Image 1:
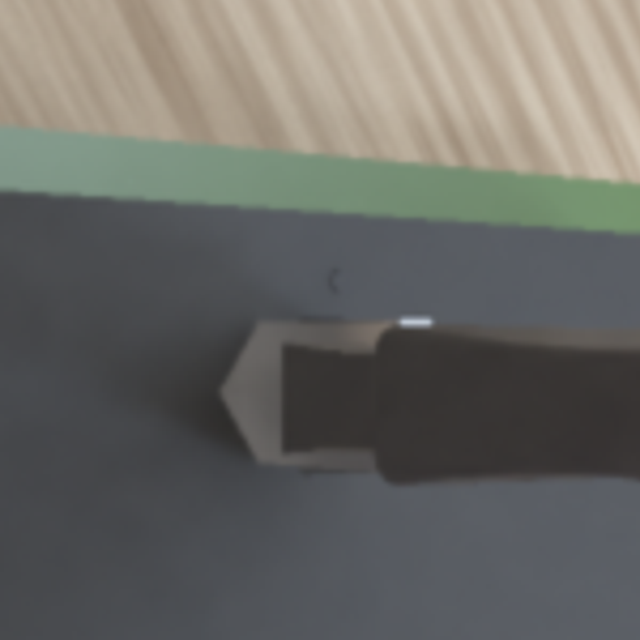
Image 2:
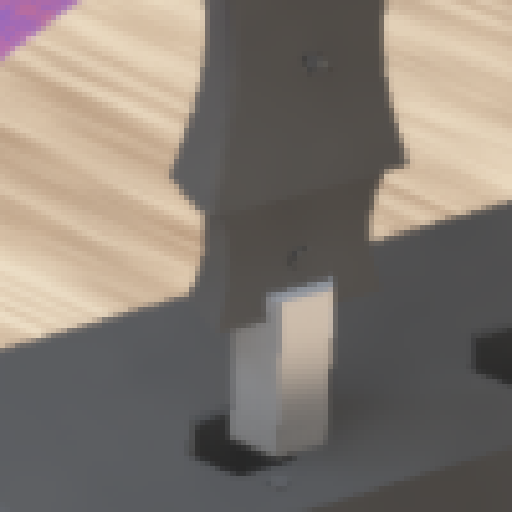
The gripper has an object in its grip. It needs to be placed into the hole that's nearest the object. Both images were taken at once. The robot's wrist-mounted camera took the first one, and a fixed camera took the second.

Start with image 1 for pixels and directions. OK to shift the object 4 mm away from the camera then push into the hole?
Yes. It's already straight, so go ahead.
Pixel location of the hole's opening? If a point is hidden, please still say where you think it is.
(343, 396)
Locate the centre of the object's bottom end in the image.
(293, 392)
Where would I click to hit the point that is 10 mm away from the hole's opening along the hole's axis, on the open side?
(416, 396)
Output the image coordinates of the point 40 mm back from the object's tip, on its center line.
(611, 406)
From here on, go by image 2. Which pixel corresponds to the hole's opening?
(243, 437)
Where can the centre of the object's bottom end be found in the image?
(279, 426)
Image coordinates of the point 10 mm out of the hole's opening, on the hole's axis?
(243, 364)
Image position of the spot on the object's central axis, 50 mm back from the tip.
(294, 33)
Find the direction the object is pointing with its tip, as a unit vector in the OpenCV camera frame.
[0.00, 0.81, 0.59]
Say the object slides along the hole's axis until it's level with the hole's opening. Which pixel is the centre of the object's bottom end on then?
(279, 428)
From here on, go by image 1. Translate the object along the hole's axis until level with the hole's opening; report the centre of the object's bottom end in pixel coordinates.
(290, 392)
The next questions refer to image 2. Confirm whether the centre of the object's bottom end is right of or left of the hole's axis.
right
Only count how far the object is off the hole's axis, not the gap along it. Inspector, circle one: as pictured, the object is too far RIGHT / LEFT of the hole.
Right
